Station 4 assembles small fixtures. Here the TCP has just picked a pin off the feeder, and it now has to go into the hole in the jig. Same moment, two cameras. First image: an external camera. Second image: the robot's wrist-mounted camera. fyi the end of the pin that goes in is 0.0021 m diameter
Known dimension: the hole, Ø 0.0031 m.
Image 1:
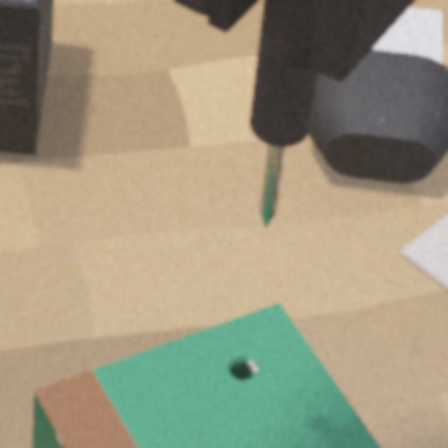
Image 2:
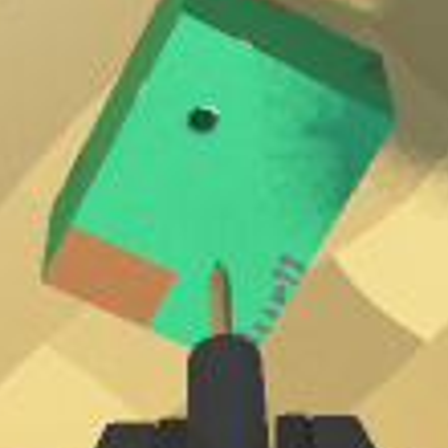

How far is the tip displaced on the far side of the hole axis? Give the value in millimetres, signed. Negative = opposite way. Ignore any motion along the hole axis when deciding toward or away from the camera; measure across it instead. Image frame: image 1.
-2.3
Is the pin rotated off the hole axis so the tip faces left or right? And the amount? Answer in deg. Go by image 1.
right, 0.4 deg
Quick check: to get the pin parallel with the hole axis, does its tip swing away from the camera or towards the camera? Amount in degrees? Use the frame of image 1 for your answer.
towards, 3.3 deg
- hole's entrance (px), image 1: [242, 368]
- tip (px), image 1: [265, 227]
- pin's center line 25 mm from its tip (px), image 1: [285, 83]
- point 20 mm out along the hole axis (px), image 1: [257, 267]
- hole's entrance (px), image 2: [203, 122]
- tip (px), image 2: [218, 262]
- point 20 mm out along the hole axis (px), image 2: [204, 200]
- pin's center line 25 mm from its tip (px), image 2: [227, 409]
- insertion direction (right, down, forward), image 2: [-0.04, -0.54, 0.84]
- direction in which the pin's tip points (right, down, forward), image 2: [-0.06, -0.58, 0.81]
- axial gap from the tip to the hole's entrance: 29.9 mm
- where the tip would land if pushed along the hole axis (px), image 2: [215, 138]
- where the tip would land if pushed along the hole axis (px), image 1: [242, 383]
